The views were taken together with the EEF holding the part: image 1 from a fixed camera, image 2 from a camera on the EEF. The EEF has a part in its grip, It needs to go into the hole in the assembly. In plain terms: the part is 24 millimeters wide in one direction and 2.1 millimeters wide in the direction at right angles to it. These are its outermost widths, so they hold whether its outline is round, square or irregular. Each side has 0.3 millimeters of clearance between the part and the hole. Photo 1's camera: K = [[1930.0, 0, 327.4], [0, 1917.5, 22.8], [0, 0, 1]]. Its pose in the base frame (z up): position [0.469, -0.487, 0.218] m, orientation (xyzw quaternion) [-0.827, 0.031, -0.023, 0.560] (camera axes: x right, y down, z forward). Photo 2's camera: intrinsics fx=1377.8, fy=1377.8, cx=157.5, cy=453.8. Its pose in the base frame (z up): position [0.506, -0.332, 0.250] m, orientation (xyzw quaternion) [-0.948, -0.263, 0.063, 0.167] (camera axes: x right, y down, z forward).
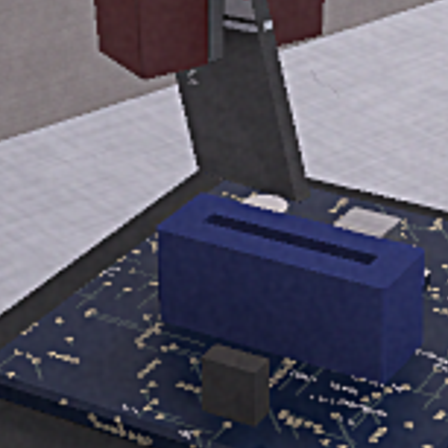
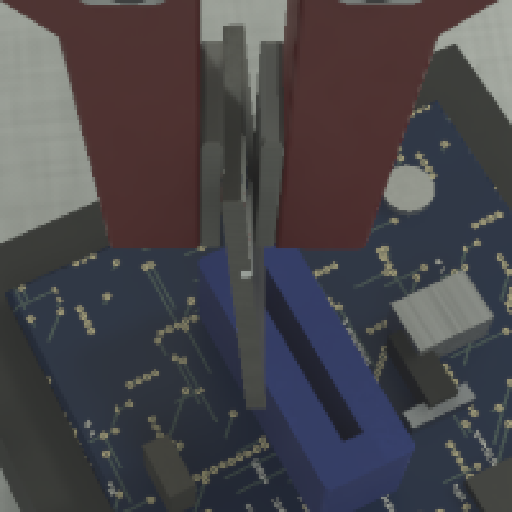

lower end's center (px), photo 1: (252, 184)
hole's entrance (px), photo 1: (289, 238)
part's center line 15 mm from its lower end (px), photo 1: (226, 72)
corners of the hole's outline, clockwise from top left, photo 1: (202, 221), (213, 213), (378, 256), (369, 265)
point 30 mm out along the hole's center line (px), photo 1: (288, 24)
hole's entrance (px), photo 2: (303, 351)
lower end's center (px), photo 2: (255, 322)
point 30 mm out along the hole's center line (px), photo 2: (323, 225)
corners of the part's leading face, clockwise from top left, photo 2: (246, 243), (264, 242), (265, 408), (246, 409)
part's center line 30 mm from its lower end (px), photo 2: (234, 124)
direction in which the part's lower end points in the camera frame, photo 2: [0.12, 0.55, 0.83]
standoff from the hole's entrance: 9.9 mm
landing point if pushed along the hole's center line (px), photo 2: (252, 358)
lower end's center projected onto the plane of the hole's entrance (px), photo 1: (253, 254)
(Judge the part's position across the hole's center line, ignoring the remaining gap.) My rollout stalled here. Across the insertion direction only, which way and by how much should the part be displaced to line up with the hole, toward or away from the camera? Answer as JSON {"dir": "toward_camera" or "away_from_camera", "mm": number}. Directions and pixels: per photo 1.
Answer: {"dir": "away_from_camera", "mm": 4.1}
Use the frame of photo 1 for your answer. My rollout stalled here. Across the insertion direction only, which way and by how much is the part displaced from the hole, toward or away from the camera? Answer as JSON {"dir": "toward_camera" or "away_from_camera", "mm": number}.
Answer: {"dir": "toward_camera", "mm": 4.1}
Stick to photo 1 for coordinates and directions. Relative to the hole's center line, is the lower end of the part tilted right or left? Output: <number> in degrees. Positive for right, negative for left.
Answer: 11.8
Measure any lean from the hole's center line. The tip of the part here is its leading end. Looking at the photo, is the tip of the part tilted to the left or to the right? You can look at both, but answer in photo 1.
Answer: To the right.
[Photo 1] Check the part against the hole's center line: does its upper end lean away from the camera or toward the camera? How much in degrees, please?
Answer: away, 7.8°
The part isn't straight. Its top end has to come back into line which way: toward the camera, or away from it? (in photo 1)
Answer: toward
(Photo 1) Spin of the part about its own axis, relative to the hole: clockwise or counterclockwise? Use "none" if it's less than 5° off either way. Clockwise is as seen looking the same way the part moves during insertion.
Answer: clockwise
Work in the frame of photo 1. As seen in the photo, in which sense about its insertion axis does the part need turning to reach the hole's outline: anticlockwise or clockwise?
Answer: anticlockwise
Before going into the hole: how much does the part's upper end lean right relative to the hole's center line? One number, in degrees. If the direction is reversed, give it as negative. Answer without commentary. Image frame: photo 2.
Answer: -7.2
